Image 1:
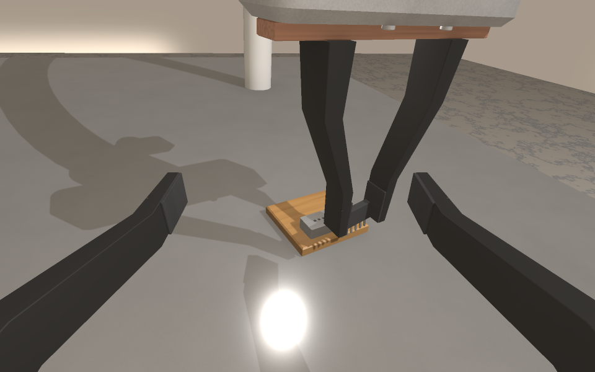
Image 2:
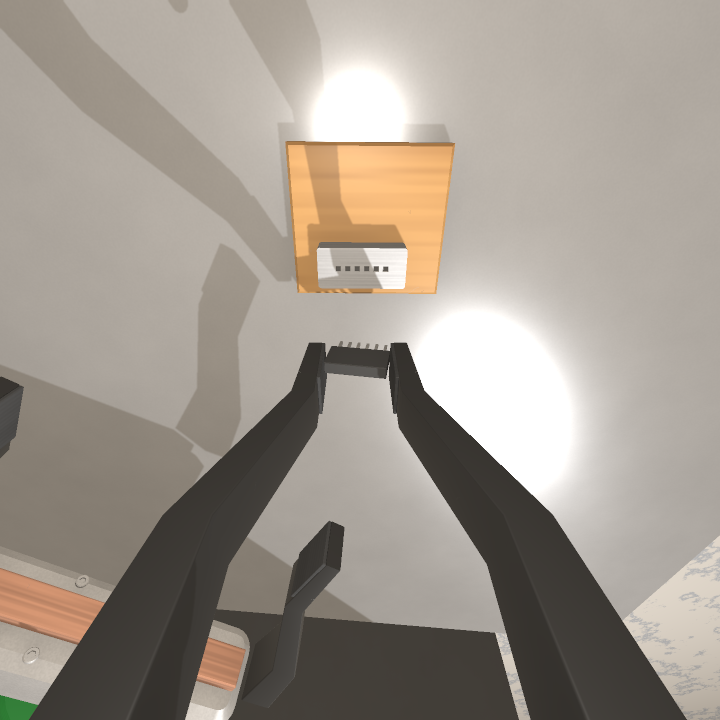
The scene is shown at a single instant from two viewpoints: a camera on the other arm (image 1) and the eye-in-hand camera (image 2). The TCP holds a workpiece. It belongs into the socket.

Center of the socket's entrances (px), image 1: (325, 217)
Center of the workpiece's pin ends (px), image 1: (353, 231)
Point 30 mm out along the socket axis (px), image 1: (330, 180)
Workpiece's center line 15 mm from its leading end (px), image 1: (353, 213)
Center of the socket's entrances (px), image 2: (361, 268)
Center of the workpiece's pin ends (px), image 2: (363, 344)
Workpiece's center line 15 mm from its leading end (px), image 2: (356, 364)
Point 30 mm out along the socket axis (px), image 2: (362, 300)
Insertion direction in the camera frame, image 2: [0.00, -0.52, 0.85]
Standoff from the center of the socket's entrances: 8 mm
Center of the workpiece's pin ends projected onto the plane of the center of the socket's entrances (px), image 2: (363, 335)
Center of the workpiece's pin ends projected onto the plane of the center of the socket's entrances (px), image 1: (351, 240)
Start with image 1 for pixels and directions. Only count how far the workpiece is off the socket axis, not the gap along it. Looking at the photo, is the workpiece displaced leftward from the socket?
No
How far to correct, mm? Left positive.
19 mm
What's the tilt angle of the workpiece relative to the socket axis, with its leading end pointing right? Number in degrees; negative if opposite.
8
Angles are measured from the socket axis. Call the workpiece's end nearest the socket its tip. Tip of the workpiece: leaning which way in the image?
Right
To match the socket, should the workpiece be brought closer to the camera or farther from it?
Farther
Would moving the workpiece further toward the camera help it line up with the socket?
No
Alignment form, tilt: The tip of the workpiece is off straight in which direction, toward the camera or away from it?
The tip is off straight by 6° away from the camera.
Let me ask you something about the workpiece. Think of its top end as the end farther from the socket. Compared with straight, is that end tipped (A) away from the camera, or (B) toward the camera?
B
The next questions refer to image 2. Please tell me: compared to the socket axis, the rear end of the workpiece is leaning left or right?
Left
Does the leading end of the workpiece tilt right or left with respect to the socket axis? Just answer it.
Right
